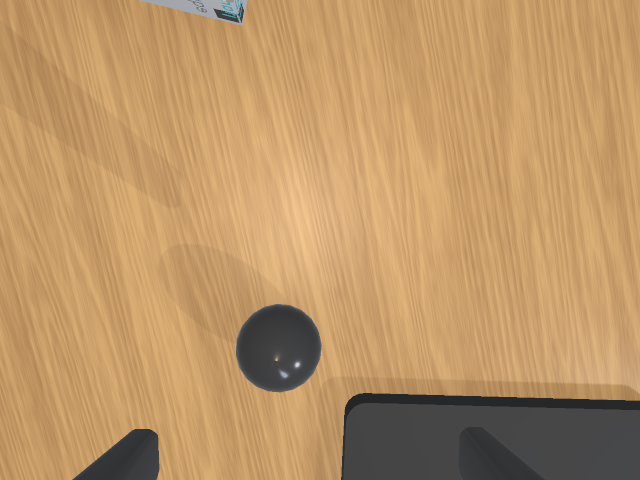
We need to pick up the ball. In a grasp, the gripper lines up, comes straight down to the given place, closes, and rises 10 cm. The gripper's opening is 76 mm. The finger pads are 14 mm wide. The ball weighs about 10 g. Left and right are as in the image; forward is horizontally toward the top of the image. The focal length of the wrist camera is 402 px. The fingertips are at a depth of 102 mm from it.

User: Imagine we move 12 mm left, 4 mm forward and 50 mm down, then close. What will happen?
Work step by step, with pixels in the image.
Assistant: Open fingertips: (176, 360) and (379, 359)
Their height above the table: 18 mm
Way in: clear.
The fingers overlap it by 14 mm from their tips.
Width at the pads: 31 mm
Once gripped, the pads press on it about 10° from head-on.
Weight: about 10 g
Center of mass: (279, 347), 4 mm horizontally from the middle of where it's gripped
The pads can hold that.
Answer: It's held firmly, and lifts cleanly.

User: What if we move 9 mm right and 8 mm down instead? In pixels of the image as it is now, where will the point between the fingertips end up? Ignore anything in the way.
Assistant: (342, 432)
